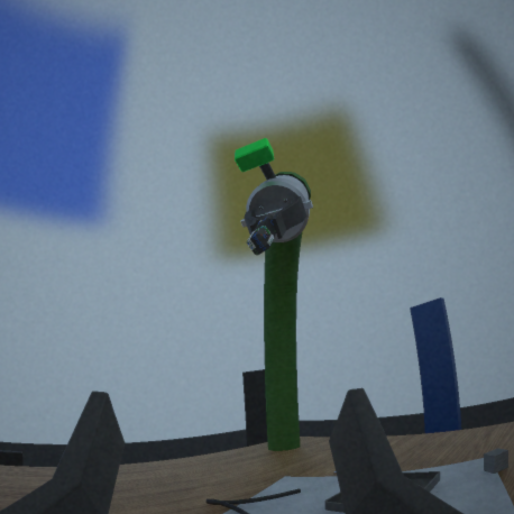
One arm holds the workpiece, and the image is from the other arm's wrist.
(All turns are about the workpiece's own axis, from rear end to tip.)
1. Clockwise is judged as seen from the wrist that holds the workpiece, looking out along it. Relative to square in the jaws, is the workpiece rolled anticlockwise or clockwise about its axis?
Clockwise

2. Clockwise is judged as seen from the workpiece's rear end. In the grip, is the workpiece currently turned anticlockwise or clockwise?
Clockwise

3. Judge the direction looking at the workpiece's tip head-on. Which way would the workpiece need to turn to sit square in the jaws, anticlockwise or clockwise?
Clockwise
